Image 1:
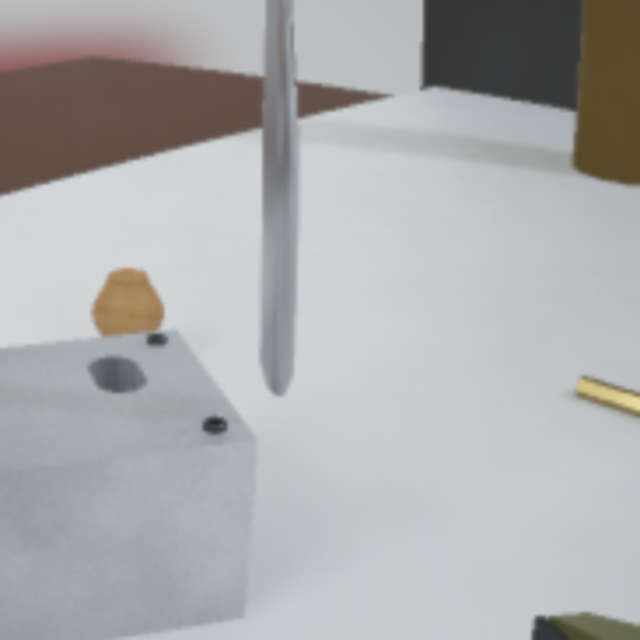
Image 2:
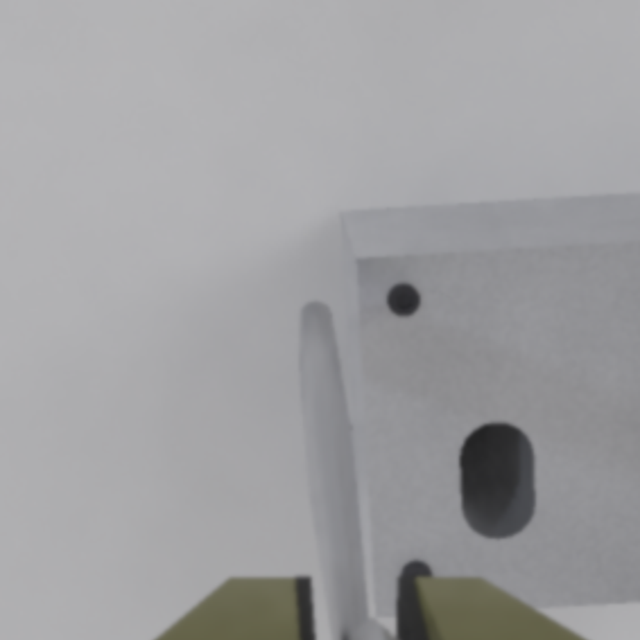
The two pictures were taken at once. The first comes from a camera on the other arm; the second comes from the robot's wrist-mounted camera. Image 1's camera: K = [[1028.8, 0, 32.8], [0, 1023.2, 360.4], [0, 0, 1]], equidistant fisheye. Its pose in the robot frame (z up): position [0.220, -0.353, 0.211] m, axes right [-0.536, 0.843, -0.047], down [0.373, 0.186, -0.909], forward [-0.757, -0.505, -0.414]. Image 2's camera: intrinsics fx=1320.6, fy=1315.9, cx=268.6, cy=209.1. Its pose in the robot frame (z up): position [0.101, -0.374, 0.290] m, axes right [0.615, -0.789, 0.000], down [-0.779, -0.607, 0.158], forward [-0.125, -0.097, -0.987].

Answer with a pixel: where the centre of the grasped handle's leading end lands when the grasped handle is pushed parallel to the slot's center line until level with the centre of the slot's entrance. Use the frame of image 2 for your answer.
(312, 322)
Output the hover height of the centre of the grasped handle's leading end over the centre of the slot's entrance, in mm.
5 mm
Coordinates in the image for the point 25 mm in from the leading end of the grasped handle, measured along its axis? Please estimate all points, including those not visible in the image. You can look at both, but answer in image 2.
(323, 405)
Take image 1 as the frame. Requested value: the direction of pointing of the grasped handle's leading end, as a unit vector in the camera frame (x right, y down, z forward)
[0.06, 0.93, 0.36]
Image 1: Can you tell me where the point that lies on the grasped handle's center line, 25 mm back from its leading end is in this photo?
(279, 243)
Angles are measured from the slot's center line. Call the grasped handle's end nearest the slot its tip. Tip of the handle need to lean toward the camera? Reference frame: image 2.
No
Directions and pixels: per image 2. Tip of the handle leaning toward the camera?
Yes
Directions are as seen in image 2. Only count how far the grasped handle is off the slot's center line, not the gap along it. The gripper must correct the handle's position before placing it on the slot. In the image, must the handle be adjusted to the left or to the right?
To the right
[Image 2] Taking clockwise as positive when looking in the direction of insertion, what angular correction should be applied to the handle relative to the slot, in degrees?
-3.6°
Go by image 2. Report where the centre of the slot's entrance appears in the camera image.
(497, 481)
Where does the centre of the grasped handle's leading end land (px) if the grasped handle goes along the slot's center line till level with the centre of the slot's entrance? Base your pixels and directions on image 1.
(274, 413)
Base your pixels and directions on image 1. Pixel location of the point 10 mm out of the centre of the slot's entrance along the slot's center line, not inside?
(116, 323)
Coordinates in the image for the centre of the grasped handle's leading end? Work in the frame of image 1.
(275, 388)
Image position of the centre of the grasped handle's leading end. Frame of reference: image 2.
(314, 331)
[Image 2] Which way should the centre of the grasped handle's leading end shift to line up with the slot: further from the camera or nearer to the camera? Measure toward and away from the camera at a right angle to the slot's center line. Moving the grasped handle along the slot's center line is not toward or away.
further
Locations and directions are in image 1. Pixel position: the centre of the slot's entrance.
(116, 374)
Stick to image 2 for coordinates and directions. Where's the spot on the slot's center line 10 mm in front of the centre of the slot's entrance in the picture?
(512, 511)
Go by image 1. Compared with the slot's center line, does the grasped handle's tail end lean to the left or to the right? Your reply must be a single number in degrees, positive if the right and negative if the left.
-1.0
